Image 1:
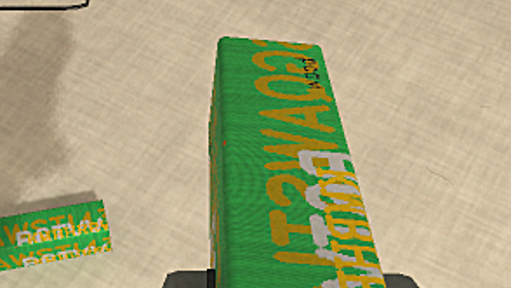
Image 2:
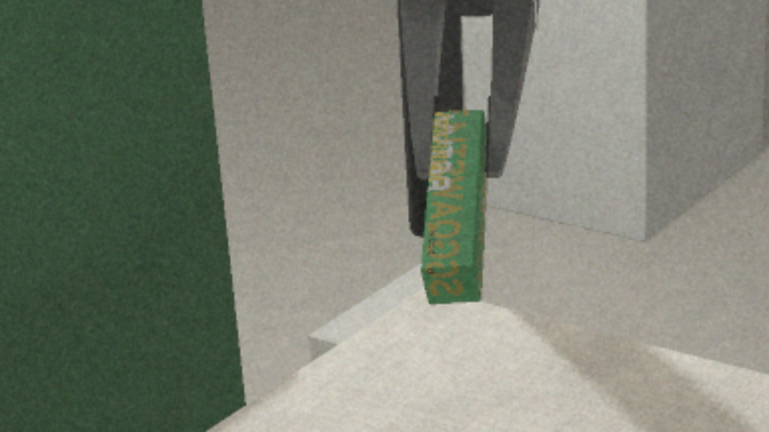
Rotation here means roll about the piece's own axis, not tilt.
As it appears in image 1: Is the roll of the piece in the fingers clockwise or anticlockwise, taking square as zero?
Clockwise
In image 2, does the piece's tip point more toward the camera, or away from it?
Toward
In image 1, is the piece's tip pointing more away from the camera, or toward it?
Away
